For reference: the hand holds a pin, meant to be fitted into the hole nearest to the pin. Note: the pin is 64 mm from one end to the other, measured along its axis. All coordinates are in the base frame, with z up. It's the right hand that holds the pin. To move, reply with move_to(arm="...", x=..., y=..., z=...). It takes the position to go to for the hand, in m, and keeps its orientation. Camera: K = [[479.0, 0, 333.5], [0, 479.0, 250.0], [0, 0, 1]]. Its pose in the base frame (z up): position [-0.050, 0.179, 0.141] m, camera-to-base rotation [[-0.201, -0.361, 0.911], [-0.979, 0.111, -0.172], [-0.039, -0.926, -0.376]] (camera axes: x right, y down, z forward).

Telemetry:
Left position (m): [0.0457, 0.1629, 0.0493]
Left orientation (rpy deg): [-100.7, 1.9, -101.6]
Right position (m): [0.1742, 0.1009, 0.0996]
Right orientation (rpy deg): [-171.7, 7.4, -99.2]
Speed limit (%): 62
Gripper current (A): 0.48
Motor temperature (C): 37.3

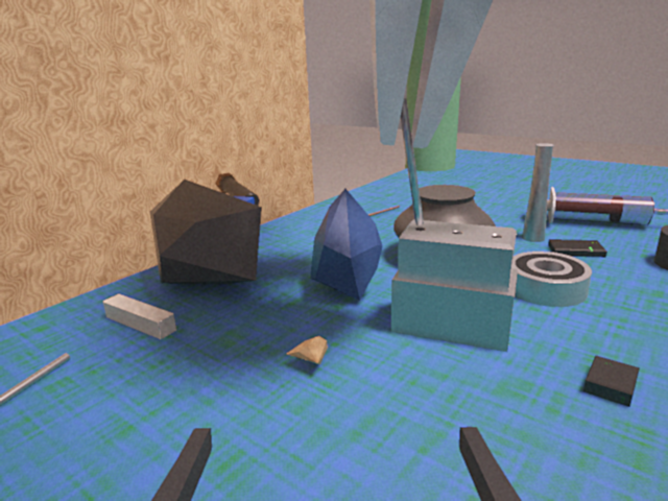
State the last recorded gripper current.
0.48 A
